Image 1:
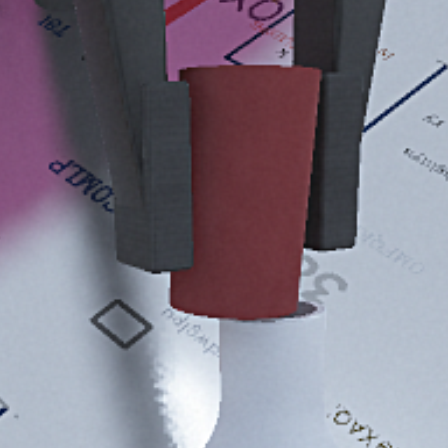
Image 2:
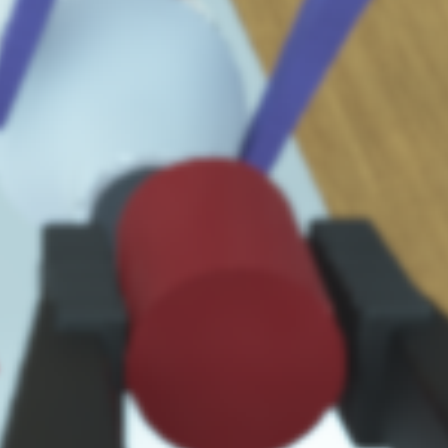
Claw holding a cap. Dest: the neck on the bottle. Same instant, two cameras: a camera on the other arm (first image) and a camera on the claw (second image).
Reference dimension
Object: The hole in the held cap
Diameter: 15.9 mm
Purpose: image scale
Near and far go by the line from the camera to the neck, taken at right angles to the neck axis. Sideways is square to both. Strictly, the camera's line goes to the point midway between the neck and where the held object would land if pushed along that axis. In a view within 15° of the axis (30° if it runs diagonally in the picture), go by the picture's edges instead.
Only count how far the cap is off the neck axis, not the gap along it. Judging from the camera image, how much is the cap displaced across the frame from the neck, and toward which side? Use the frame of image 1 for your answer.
6 mm toward the left
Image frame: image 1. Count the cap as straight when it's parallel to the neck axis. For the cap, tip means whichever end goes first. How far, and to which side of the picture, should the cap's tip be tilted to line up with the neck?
4° to the right
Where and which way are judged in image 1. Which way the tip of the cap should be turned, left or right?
It should be turned to the right.
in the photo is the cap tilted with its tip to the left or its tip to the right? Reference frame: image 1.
left
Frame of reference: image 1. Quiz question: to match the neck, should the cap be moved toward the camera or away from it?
Away from it
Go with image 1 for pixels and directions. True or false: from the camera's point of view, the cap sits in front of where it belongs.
True
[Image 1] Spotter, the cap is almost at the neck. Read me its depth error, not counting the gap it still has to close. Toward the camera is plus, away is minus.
+1 mm
